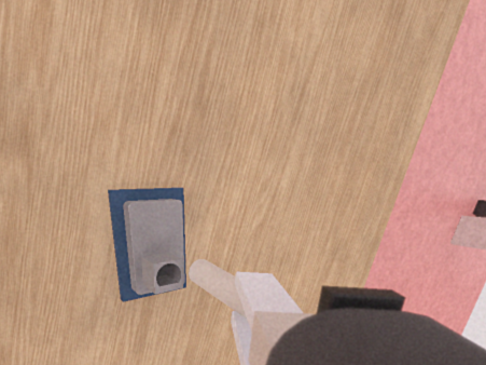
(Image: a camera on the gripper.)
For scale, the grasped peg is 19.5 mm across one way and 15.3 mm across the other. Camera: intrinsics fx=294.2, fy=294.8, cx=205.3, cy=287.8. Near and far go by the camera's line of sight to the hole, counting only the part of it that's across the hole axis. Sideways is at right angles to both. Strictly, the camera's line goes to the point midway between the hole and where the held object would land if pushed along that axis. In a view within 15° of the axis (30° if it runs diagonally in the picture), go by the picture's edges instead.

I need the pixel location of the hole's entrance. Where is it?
[169, 276]
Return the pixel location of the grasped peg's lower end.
[199, 270]
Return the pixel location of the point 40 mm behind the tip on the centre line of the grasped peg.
[231, 291]
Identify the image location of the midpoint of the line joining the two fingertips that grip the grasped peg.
[251, 299]
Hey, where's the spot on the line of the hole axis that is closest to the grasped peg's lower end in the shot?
[173, 279]
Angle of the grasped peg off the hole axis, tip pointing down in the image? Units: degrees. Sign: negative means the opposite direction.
-3
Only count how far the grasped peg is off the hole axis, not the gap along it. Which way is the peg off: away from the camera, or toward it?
away
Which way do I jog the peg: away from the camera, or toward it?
toward
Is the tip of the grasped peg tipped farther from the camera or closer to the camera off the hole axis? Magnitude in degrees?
closer, 4°
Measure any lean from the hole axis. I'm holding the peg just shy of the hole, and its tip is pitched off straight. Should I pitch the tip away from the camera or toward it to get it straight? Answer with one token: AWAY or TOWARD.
AWAY
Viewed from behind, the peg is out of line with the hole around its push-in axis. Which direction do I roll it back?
Clockwise
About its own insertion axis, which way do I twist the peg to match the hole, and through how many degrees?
Clockwise, through 18 degrees.
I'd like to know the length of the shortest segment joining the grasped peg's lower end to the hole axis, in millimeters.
22.8 mm
